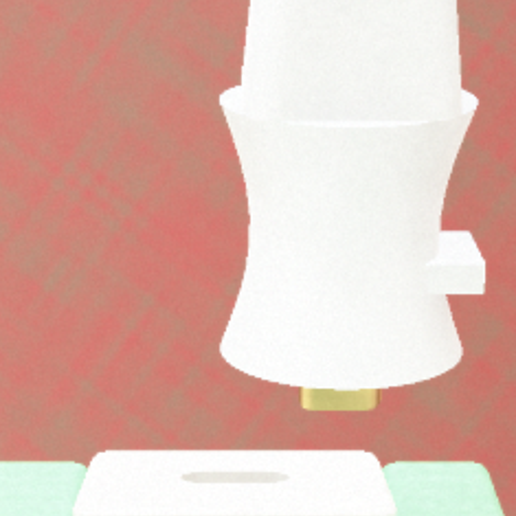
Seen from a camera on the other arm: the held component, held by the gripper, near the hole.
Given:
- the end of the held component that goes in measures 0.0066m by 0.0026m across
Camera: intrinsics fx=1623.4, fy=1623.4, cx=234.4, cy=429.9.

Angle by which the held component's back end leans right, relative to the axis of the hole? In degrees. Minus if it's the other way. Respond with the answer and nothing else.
0
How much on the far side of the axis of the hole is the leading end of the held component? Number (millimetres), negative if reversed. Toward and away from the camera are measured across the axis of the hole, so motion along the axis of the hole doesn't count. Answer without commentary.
23.4
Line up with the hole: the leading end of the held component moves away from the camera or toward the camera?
toward
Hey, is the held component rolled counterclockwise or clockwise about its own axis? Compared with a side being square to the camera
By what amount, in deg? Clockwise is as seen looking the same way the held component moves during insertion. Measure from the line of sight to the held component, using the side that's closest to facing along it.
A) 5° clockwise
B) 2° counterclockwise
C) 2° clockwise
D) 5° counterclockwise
D
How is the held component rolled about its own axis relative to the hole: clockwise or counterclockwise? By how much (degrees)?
1° counterclockwise
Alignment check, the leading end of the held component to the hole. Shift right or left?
left
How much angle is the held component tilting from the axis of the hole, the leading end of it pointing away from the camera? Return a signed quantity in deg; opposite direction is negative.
12
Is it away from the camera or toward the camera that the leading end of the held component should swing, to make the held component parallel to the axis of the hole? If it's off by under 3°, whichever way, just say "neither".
toward
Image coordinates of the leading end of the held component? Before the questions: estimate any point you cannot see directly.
(339, 404)
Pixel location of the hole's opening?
(234, 477)
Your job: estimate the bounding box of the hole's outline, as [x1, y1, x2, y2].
[180, 471, 289, 483]
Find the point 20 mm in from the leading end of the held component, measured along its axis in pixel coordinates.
(346, 161)
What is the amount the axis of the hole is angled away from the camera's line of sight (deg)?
76
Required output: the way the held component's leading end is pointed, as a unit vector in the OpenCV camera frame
[0.00, 0.91, 0.41]
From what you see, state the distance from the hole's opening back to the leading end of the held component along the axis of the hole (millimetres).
0.4
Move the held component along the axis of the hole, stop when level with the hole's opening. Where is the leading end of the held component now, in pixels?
(339, 409)
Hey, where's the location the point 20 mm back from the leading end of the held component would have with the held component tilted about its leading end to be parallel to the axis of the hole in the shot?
(342, 153)
